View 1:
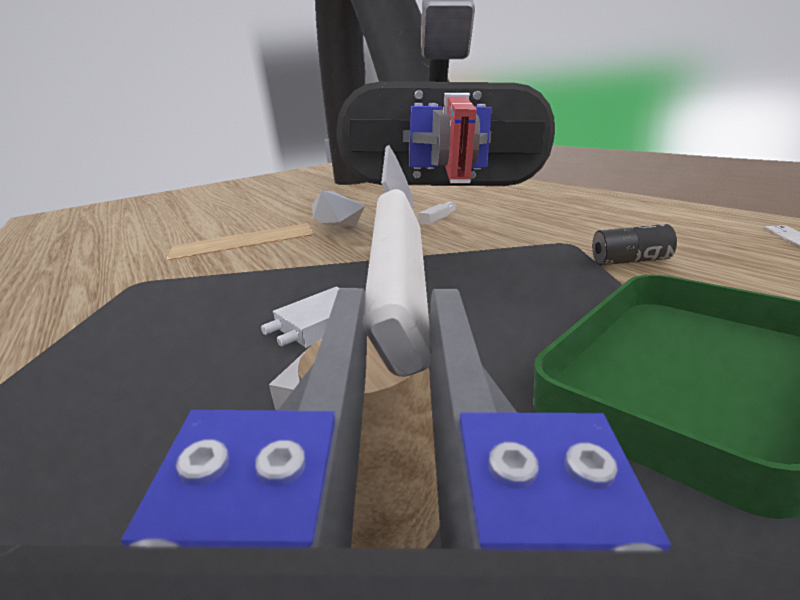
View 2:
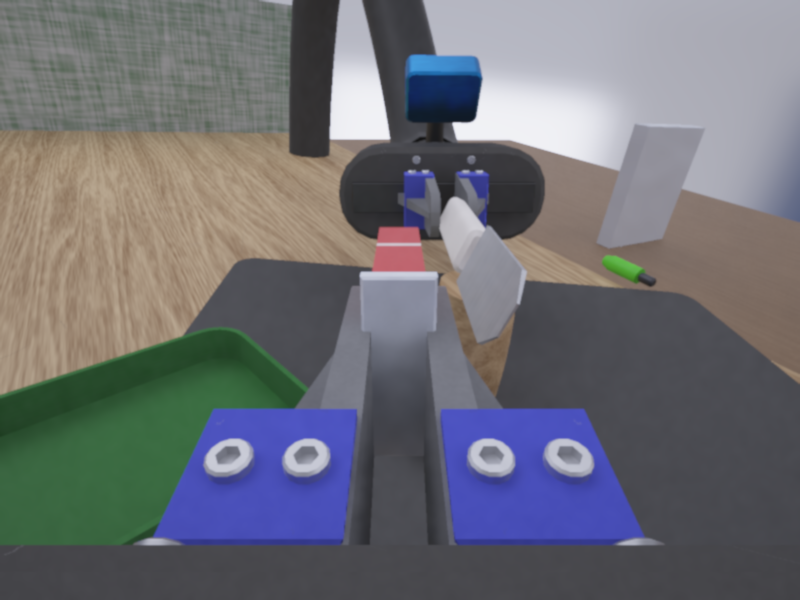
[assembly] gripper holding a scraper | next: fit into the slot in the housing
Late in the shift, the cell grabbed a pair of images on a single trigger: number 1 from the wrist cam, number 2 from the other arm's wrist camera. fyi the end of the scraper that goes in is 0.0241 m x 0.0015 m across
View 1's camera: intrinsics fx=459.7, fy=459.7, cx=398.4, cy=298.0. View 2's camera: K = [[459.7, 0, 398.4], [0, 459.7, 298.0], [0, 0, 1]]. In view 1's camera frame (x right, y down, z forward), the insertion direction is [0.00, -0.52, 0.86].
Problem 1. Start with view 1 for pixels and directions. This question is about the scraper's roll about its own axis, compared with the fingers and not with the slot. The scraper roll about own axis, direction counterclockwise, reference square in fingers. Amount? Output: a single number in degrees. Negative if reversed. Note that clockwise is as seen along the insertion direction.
+25
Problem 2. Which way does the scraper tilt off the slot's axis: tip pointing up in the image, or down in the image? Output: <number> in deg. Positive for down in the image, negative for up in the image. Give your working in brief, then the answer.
Tip at (399, 166)
50 mm back along its center line: (399, 204)
If it were straight, that would be at (399, 204)
The difference has a component of 0.0 px up in the image
At about 2.71 px/mm, that's 0.0 / 2.71 = 0.0 mm
Its rear end leans asin(0.0 / 50) = 0° that way
=> 0
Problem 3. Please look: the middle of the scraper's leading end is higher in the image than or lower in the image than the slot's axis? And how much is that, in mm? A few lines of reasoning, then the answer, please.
Tip at (399, 166), slot at (463, 147)
Gap along the axis ≈ 0.8 mm
Pushed straight in, it lands at (399, 166)
Its miss has a component of 18.9 px down in the image
Scale that way ≈ 2.28 px/mm
Offset = 18.9 / 2.28 = 8.3 mm
=> 8.3 mm lower
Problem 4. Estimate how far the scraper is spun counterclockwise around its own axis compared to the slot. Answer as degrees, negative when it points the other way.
+25
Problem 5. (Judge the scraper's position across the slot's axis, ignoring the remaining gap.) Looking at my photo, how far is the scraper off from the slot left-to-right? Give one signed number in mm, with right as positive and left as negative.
-28.0 mm
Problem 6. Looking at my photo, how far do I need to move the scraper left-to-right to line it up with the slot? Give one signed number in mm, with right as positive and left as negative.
+28.0 mm
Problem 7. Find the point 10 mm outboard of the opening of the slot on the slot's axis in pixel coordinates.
(465, 153)
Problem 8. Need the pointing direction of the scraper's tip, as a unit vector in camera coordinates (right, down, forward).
[0.00, -0.52, 0.86]
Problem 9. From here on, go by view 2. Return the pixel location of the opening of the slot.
(398, 290)
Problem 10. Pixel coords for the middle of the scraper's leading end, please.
(507, 320)
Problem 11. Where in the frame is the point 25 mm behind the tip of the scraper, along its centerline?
(489, 286)
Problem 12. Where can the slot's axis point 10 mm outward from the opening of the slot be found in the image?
(398, 277)
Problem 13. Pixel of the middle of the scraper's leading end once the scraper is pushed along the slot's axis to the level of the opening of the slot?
(508, 321)
